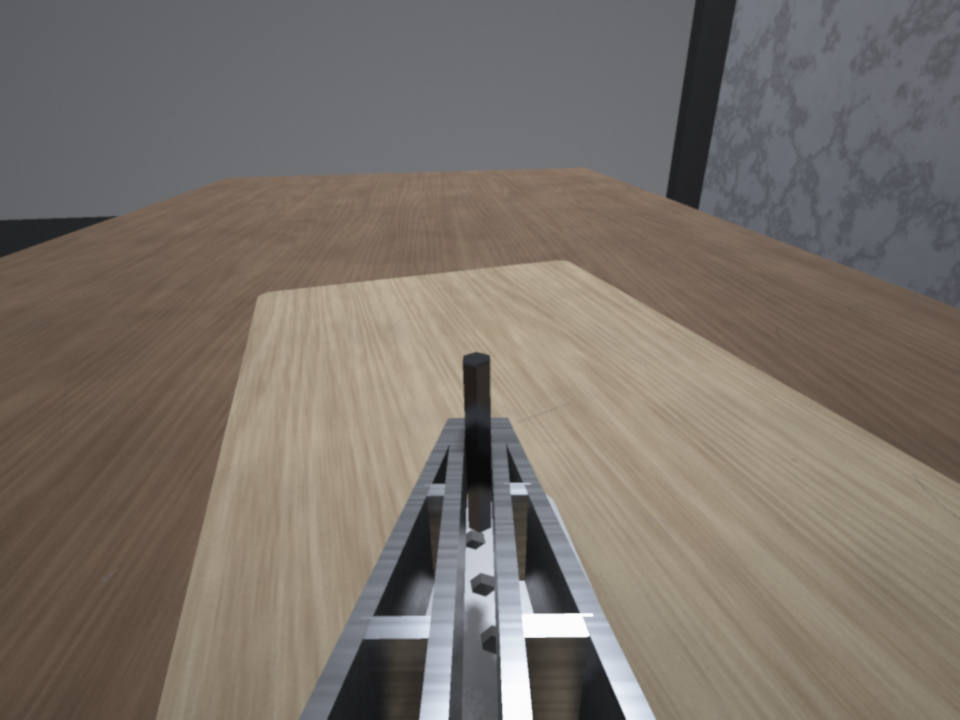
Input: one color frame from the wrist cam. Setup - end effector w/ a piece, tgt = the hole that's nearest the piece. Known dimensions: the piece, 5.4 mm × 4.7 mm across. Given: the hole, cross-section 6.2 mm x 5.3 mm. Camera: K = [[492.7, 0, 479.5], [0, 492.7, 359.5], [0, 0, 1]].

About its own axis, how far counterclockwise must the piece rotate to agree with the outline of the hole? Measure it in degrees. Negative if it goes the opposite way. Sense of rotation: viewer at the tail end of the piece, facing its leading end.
10
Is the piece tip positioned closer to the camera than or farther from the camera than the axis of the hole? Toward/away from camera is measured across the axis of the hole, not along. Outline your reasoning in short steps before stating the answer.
Leading end at [480, 523], hole at [483, 584]
Gap along the axis ≈ 15.1 mm
Pushed straight in, it lands at [481, 574]
Its miss has a component of 9.9 px farther from the camera
Scale that way ≈ 3.94 px/mm
Offset = 9.9 / 3.94 = 2.5 mm
=> Farther
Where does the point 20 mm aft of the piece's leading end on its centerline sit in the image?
[478, 444]
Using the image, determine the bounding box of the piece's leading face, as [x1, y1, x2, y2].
[468, 514, 491, 533]
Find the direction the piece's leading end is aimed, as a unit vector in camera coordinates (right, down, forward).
[0.02, 0.89, 0.46]
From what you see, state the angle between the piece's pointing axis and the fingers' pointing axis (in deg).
90
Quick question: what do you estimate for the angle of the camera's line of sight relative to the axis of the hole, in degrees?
38
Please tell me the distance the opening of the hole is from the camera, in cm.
11.6 cm
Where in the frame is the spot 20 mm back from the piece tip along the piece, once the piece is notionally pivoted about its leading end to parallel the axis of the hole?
[478, 444]
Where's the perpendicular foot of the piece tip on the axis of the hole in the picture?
[482, 533]
